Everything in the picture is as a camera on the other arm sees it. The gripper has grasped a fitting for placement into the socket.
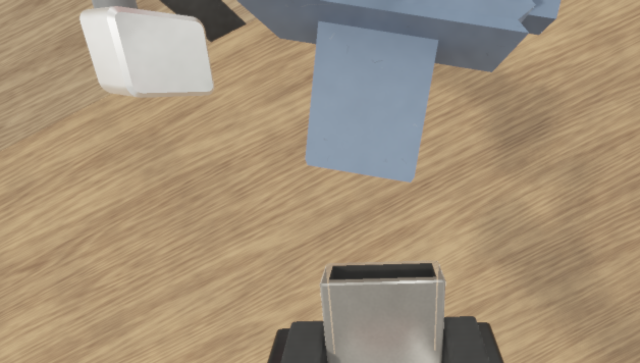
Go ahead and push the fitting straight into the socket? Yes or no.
No. Tilt the fitting's rear end 10° left and 6° to the near side, pivoting on its tip. Turn it 6° counterclockwise, as seen from its rear end. Shift the fitting 4 mm right and 3 mm to the near side. Then slide it straight in.

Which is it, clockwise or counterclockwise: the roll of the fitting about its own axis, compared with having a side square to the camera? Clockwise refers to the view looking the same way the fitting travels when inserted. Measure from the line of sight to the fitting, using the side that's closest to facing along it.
Clockwise
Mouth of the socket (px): (382, 271)
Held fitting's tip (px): (361, 173)
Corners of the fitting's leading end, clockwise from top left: (307, 165), (315, 164), (410, 180), (410, 182)
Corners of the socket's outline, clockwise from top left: (332, 265), (431, 262), (436, 277), (328, 280)
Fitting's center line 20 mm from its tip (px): (374, 73)
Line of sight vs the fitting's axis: 86°
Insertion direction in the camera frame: [0.02, 0.93, 0.37]
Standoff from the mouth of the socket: 22 mm
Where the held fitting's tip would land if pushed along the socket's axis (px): (365, 265)
